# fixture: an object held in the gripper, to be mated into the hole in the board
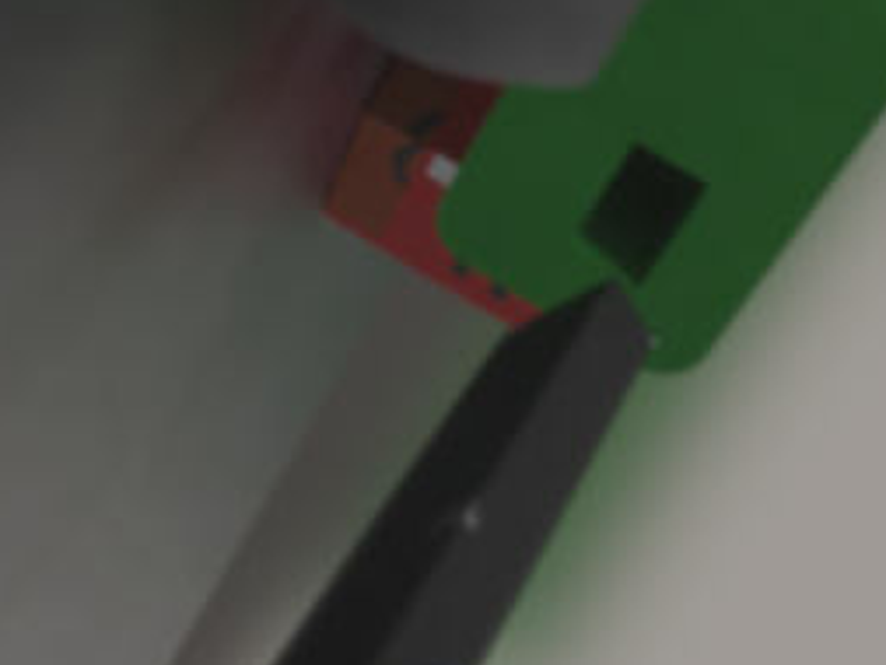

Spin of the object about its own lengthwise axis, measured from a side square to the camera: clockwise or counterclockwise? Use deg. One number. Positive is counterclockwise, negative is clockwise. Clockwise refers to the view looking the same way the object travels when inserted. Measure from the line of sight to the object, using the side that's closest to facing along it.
-30

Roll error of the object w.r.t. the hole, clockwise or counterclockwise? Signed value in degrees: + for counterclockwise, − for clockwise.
-28

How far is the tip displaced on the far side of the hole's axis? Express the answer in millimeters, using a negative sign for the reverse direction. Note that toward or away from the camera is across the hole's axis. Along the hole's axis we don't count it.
-1

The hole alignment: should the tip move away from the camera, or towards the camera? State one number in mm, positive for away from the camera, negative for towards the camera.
1

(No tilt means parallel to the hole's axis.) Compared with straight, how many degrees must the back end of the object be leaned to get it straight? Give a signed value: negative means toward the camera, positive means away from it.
+3°

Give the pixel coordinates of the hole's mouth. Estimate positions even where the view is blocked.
[637, 215]

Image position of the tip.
[579, 336]

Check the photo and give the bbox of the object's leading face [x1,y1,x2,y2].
[504, 274, 656, 394]

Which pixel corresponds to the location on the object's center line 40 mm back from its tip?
[413, 605]

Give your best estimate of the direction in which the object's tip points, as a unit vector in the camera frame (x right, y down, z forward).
[0.36, -0.46, 0.82]

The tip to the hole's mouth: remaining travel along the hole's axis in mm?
23 mm

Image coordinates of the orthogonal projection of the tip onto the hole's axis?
[583, 344]

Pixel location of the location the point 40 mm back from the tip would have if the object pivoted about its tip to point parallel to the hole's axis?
[443, 652]

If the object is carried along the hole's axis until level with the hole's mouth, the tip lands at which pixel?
[634, 208]
